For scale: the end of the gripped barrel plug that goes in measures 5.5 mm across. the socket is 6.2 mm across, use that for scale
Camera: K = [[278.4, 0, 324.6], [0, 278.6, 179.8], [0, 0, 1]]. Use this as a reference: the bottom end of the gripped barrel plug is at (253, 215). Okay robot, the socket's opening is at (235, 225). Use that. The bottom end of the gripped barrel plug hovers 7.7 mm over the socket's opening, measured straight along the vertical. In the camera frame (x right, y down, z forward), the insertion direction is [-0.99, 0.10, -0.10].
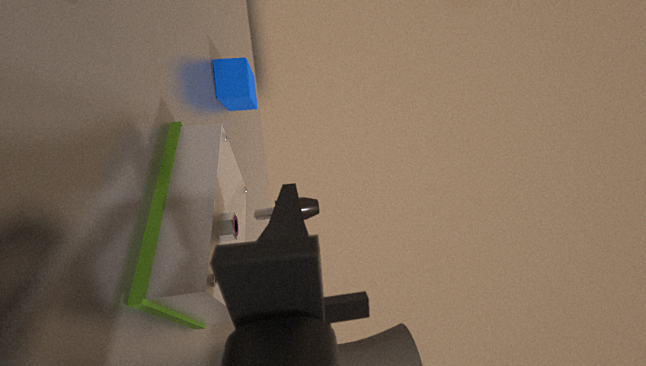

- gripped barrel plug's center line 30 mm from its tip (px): (312, 207)
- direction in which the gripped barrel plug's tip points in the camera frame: [-0.97, 0.12, -0.21]
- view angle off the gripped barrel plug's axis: 86.9 deg
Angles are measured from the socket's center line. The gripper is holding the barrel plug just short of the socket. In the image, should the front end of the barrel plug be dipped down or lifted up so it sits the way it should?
up
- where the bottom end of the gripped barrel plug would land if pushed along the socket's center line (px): (238, 217)
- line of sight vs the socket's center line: 77.4 deg
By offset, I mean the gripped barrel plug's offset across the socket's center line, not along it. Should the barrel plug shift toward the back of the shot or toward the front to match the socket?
Toward the front
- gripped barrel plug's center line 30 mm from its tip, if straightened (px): (313, 208)
